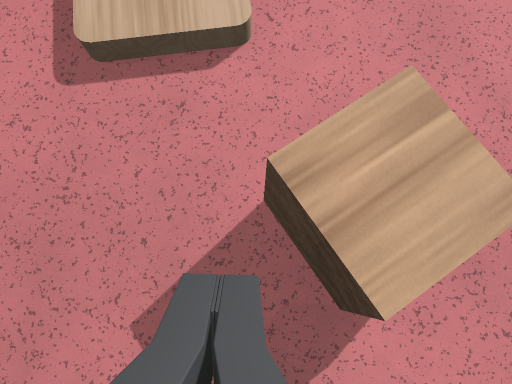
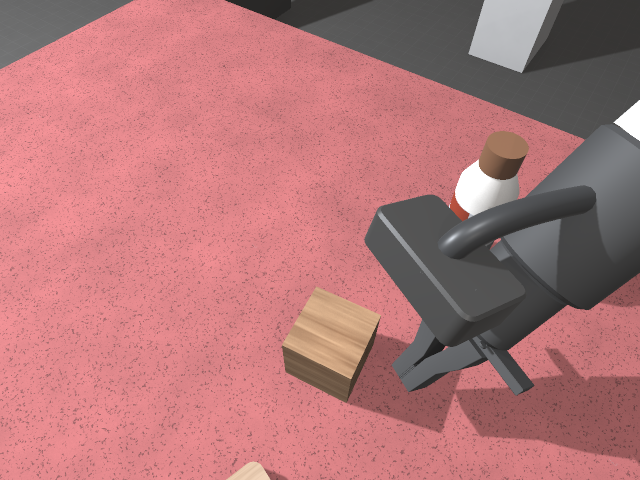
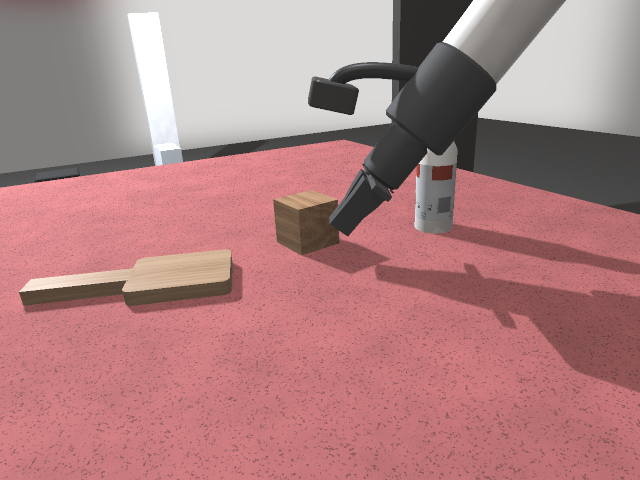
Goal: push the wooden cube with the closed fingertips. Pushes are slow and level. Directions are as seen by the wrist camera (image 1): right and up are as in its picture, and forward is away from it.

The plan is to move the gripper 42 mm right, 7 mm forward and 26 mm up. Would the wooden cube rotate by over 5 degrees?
No
